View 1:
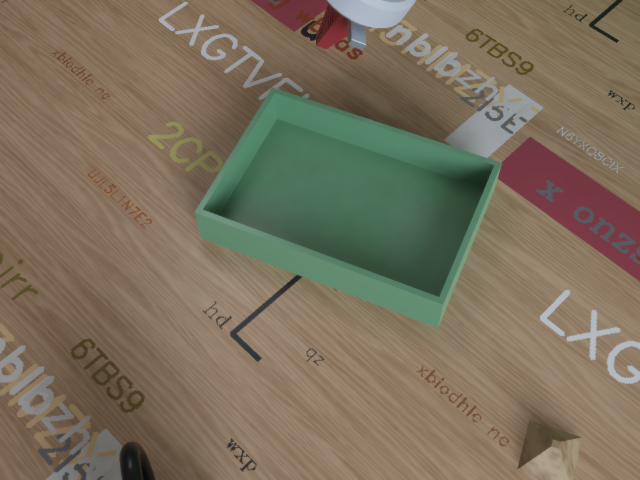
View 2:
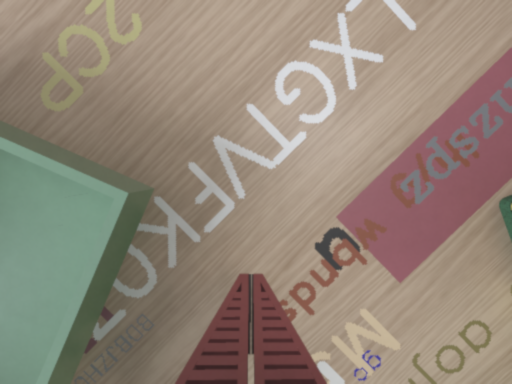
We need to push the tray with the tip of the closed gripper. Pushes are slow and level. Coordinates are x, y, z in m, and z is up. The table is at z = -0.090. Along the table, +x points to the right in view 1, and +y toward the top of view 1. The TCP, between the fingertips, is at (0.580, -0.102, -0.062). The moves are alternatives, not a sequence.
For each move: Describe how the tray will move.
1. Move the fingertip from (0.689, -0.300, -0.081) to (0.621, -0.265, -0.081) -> It slides, and turns clockwise by about 5° (seen from above).
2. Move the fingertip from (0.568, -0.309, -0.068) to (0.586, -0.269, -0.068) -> It slides along with almost no turn.
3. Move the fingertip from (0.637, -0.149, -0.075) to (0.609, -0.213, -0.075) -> It slides along with almost no turn.
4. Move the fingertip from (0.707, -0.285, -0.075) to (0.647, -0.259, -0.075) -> It slides along with almost no turn.
